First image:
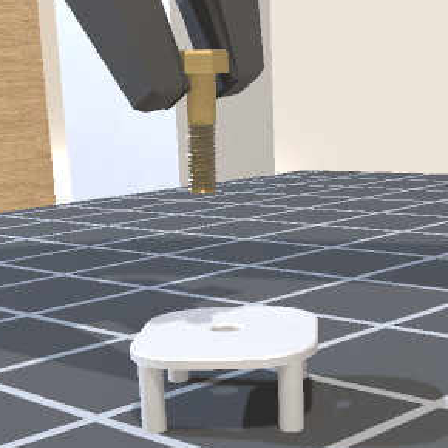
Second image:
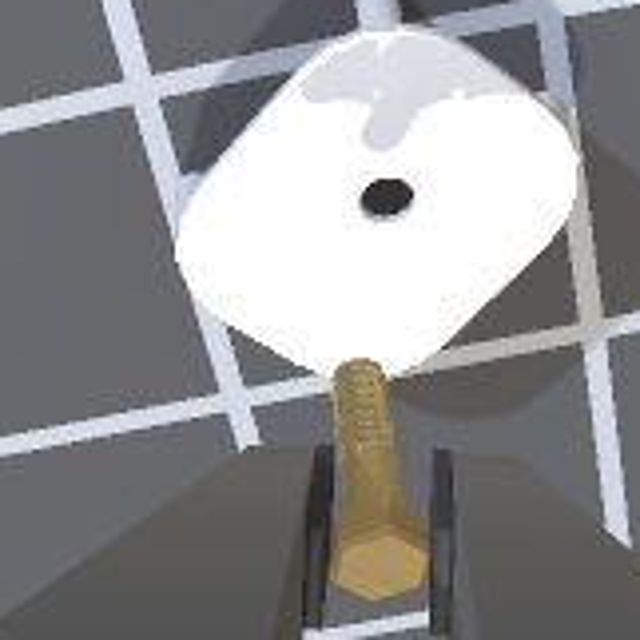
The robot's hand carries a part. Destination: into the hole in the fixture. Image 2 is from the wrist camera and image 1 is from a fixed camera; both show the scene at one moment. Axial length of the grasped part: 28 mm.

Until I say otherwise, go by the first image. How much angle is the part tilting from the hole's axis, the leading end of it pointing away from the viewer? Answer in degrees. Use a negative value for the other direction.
2.7
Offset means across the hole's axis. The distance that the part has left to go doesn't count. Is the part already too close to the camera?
Yes
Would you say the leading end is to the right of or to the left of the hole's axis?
left
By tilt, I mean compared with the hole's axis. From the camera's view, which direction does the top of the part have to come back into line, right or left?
Left
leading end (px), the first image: [202, 191]
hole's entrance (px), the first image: [226, 327]
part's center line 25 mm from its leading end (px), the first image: [201, 64]
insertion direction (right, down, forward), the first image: [0.05, 0.96, 0.29]
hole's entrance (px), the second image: [388, 202]
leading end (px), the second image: [358, 375]
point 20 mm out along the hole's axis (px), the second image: [404, 299]
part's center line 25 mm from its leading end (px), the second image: [378, 548]
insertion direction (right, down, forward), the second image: [-0.10, -0.64, 0.76]
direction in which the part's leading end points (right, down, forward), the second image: [-0.10, -0.69, 0.72]
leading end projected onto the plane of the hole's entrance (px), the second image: [339, 220]
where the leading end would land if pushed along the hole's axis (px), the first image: [209, 333]
